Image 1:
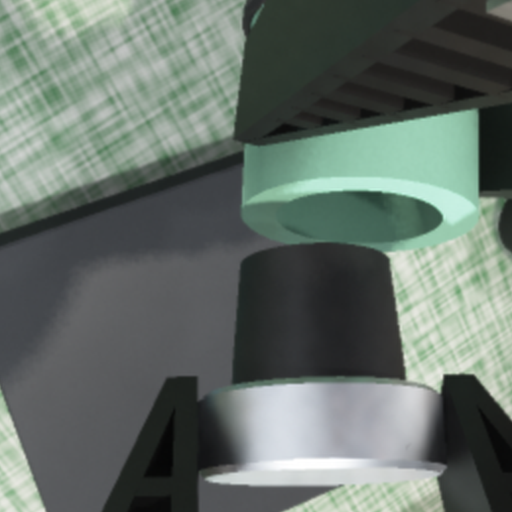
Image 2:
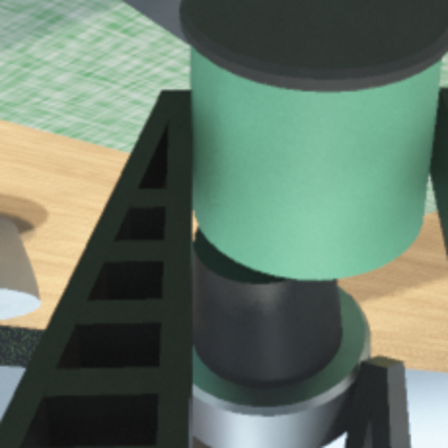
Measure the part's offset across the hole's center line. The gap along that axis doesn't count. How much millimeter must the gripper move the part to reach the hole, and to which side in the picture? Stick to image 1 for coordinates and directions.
6.8 mm to the right

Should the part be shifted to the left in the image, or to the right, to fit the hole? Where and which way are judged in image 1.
It should be shifted to the right.

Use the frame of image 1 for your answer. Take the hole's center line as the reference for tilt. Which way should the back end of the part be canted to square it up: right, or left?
It should be canted left.

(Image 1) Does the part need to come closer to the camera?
No.

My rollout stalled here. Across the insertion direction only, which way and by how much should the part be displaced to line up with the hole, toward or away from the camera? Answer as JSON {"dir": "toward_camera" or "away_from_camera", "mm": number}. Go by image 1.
{"dir": "away_from_camera", "mm": 2.7}

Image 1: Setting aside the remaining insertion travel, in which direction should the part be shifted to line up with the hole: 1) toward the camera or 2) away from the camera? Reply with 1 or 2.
2
